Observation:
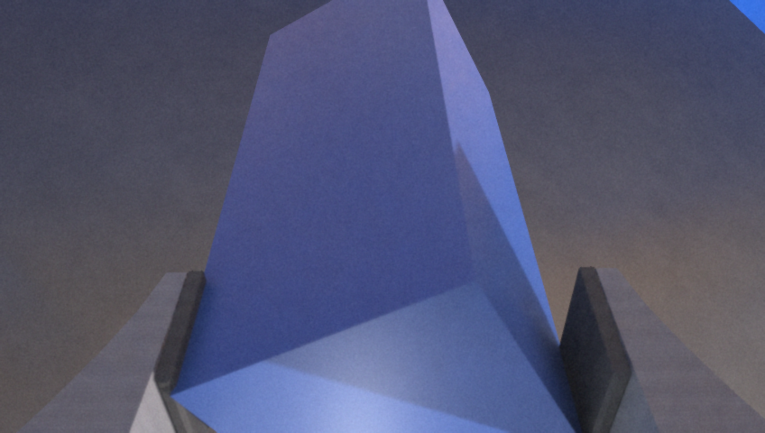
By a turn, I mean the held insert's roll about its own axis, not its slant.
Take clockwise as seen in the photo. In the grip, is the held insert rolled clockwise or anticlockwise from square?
Anticlockwise
